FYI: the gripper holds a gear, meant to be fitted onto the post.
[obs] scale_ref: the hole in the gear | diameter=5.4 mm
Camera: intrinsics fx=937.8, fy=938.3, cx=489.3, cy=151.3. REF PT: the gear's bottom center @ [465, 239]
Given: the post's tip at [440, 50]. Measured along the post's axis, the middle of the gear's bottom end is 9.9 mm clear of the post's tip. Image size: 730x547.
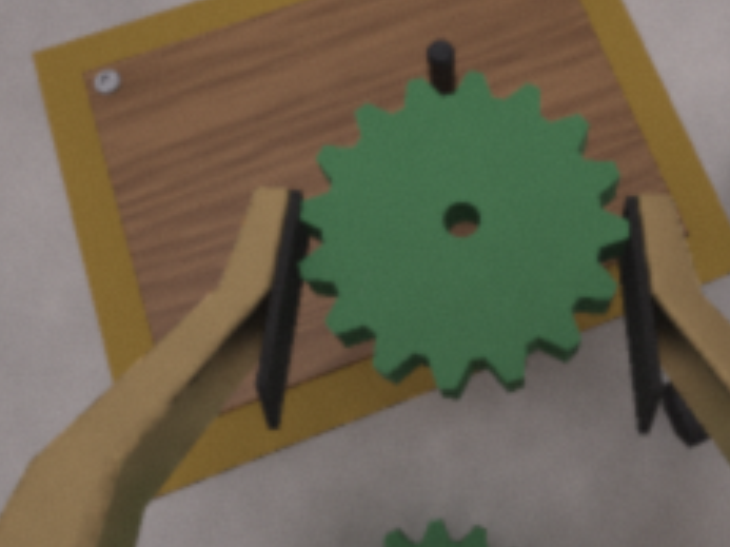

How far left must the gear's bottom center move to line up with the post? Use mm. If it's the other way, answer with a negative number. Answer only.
2.4

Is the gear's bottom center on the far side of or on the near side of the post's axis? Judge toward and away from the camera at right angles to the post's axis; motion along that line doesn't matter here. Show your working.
Bottom at [465, 239], post at [440, 50]
Gap along the axis ≈ 9.9 mm
Pushed straight on, it lands at [465, 254]
Its miss has a component of 204.3 px to the near side
Scale that way ≈ 5.55 px/mm
Offset = 204.3 / 5.55 = 36.8 mm
Final answer: Near side
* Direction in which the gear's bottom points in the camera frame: [0.03, 0.39, 0.92]
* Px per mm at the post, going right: 5.7
